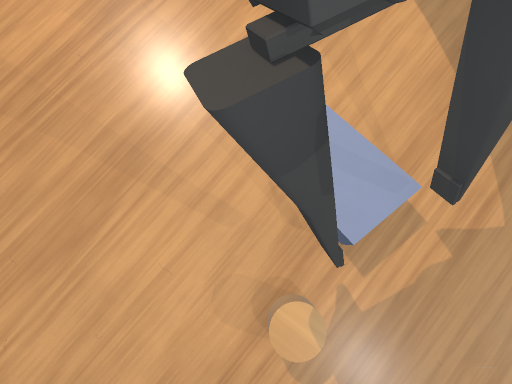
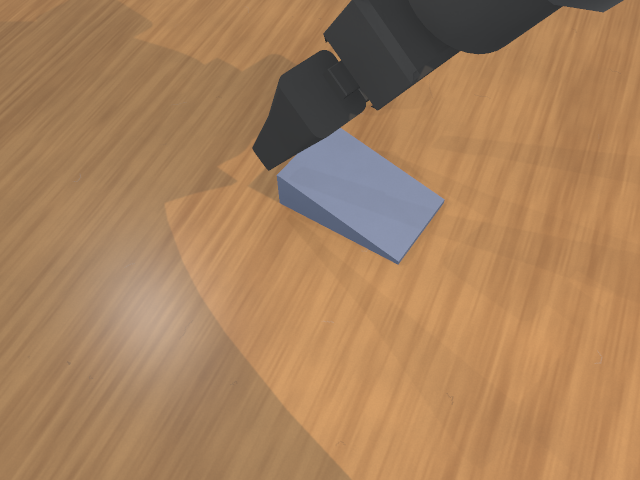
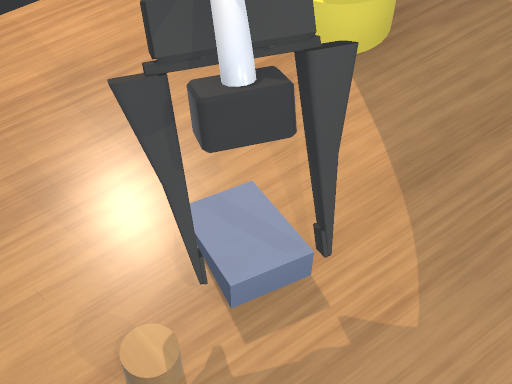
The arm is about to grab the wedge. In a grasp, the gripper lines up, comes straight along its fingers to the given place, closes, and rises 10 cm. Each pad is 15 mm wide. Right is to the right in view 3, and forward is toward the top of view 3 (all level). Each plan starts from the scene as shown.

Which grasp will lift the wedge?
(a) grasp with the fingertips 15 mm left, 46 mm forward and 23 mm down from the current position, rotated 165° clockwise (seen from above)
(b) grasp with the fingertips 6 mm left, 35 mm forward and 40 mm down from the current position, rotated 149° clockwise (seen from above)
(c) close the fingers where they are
(a)

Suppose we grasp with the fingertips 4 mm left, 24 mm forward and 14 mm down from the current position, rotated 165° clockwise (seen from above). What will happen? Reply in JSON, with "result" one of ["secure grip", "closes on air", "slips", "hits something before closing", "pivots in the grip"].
{"result": "secure grip"}

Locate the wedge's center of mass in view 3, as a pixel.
[249, 246]

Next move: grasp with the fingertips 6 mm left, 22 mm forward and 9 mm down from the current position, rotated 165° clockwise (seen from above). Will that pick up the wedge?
No

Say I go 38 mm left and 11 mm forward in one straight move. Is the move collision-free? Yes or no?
Yes

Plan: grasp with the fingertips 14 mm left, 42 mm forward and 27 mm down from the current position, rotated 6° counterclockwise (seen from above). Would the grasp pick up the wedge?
Yes

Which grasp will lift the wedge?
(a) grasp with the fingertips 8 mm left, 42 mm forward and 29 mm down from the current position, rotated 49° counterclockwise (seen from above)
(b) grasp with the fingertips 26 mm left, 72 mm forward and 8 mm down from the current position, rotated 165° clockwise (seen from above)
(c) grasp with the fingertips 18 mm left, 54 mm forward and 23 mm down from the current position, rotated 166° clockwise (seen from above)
(c)

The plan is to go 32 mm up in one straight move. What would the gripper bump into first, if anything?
Nothing

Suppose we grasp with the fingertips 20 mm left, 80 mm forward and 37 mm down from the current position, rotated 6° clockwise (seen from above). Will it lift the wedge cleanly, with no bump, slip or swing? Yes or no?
No

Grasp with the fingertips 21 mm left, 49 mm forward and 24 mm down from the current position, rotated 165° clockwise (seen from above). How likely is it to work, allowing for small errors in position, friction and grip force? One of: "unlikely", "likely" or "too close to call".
likely

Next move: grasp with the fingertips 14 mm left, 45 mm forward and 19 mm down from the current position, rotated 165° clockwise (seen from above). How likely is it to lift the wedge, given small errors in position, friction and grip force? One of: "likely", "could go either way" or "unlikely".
could go either way
